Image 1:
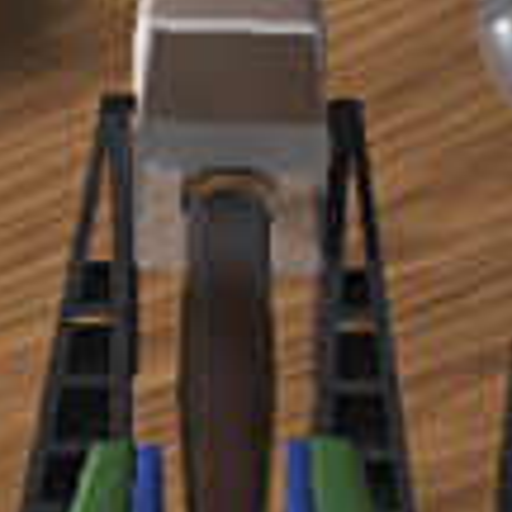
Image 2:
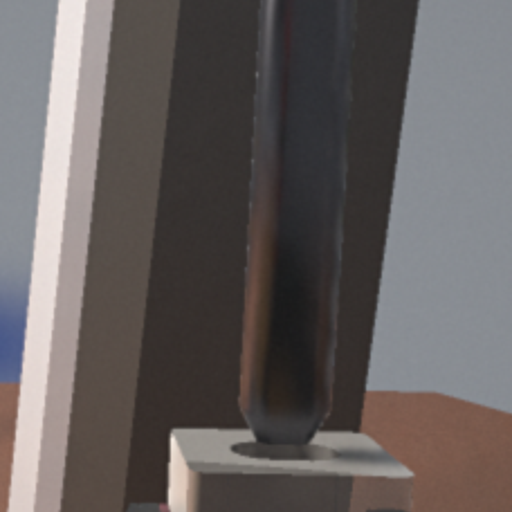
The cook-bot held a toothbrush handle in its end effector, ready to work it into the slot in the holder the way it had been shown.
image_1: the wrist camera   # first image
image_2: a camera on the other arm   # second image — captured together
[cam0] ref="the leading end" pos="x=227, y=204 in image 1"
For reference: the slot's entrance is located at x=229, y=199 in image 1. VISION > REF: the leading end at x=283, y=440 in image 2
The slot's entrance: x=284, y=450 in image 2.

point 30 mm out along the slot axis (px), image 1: x=229, y=305
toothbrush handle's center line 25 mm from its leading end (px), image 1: x=227, y=291
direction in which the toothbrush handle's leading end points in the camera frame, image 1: [0.01, -0.54, 0.84]
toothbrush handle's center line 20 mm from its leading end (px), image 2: x=292, y=270
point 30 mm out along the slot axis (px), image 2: x=299, y=194
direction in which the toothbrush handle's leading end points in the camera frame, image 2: [-0.03, 0.99, 0.13]
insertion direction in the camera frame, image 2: [-0.03, 0.99, 0.13]
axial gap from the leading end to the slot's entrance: 1.2 mm
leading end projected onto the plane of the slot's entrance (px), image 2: x=282, y=451
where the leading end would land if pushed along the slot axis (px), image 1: x=227, y=200
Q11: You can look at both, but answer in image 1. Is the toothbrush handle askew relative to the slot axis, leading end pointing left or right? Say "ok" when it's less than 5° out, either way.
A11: ok
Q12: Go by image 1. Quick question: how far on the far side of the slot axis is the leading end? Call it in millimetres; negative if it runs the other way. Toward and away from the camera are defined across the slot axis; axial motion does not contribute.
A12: 0.1
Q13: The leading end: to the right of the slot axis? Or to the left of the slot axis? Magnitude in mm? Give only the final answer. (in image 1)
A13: left, 0.3 mm
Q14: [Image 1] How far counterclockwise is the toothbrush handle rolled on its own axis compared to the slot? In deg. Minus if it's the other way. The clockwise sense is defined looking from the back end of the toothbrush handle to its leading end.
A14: 0.0
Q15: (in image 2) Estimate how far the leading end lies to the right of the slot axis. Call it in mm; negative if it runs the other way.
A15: -0.2
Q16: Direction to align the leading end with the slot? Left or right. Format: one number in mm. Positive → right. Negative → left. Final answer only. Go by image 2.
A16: 0.2
